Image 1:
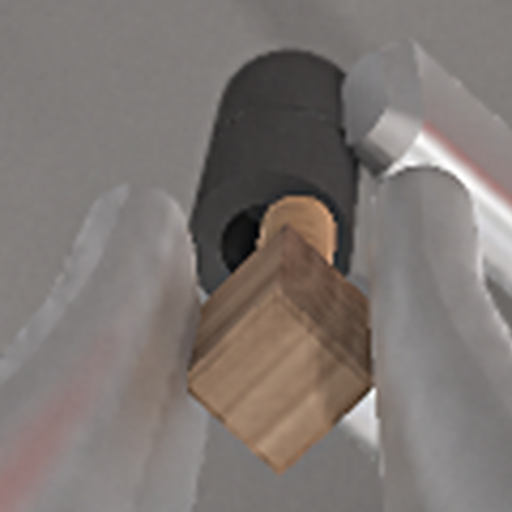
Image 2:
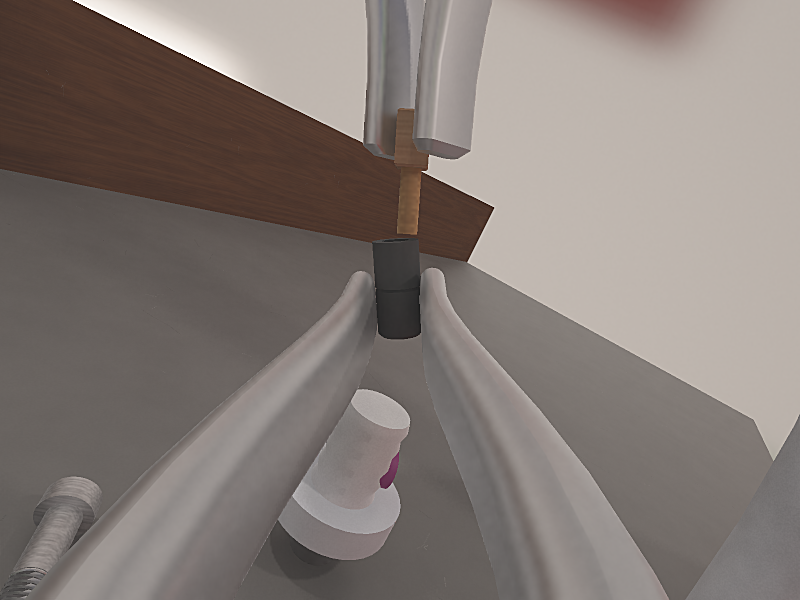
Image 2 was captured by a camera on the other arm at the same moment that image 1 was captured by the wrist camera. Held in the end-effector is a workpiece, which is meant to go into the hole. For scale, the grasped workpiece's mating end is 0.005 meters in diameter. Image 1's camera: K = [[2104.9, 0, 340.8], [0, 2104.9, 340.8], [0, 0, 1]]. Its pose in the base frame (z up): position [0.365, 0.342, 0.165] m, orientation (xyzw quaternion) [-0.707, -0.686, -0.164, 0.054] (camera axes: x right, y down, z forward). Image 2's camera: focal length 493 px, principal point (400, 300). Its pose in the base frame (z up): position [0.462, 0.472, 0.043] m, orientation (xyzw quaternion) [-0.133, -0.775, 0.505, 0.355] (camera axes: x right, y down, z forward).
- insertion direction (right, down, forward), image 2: [0.06, 0.98, 0.21]
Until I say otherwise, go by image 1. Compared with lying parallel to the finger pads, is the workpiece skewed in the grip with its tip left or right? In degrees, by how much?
0°
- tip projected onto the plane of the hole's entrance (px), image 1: (299, 221)
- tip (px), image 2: (406, 233)
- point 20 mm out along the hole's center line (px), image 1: (244, 393)
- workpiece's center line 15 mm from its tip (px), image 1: (288, 304)
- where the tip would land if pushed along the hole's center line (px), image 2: (407, 239)
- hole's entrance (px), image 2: (395, 240)
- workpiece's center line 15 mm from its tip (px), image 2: (411, 171)
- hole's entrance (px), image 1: (269, 248)
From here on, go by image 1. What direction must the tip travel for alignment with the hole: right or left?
left
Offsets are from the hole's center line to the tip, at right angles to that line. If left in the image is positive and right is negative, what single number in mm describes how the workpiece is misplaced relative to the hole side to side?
-1.8 mm
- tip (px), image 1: (298, 230)
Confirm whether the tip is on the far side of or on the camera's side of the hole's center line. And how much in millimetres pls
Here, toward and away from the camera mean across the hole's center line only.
2.3 mm to the camera's side
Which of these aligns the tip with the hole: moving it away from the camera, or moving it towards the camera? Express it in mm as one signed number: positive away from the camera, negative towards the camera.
2.3
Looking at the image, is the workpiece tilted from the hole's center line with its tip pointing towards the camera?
no
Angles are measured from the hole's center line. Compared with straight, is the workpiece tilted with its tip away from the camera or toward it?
It's tilted with its tip away from the camera.
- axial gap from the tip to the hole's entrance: 1.4 mm
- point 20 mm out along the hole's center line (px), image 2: (390, 156)
